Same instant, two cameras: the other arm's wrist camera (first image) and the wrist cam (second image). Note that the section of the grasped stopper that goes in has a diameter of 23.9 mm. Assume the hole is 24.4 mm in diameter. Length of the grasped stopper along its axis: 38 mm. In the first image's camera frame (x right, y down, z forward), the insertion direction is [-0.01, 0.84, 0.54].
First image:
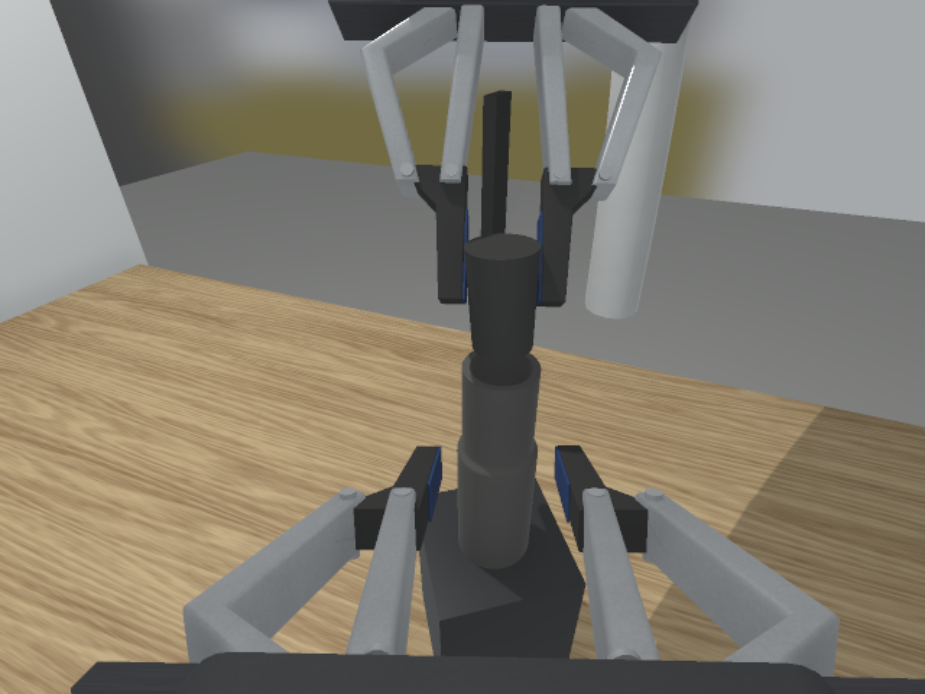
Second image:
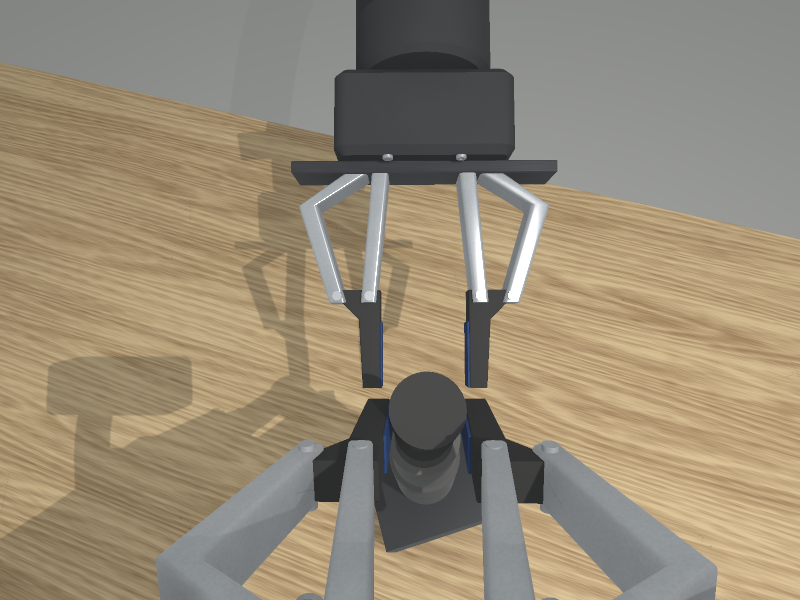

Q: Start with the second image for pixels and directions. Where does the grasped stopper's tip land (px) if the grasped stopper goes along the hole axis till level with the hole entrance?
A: [423, 436]
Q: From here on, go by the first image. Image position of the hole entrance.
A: [501, 366]
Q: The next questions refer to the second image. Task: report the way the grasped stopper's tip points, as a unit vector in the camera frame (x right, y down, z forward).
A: [0.01, 0.43, 0.90]
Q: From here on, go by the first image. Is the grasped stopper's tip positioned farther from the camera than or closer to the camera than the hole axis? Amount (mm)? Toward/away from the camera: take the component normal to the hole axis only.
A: 0 mm
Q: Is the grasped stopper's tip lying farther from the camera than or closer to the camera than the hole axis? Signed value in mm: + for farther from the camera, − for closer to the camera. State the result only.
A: 0
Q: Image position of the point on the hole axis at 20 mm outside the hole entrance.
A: [503, 320]
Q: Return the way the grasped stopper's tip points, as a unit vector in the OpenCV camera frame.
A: [0.04, 0.86, 0.51]
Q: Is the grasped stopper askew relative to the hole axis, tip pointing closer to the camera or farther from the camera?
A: closer
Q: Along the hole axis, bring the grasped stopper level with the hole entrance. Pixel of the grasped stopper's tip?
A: [501, 366]
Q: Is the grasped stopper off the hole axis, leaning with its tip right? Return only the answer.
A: yes
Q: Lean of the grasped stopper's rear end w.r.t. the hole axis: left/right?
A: left
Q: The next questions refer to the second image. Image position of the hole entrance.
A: [423, 437]
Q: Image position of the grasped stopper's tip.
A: [423, 431]
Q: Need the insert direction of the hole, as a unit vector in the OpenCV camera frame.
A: [0.05, 0.46, 0.89]
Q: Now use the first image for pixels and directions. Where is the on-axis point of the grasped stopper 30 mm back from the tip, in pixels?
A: [502, 268]
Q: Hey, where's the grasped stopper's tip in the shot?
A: [502, 344]
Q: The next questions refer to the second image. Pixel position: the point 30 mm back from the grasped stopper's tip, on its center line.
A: [426, 414]
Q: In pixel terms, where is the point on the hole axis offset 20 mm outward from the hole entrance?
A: [423, 425]
